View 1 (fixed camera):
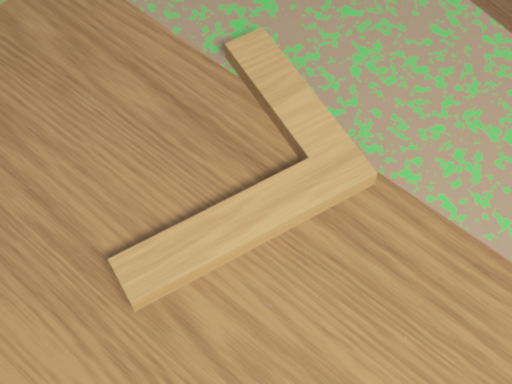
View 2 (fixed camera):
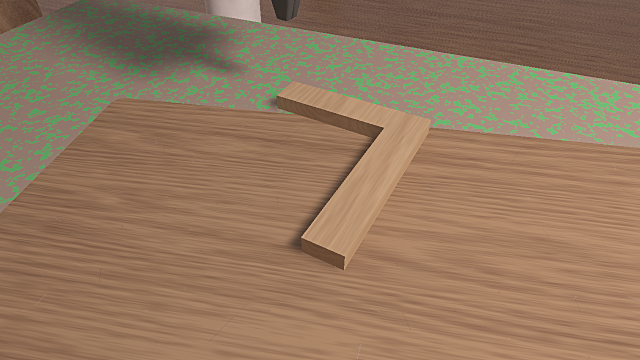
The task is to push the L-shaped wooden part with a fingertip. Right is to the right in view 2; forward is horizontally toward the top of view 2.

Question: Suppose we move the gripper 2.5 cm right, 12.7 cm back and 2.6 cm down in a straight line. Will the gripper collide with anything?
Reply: No.
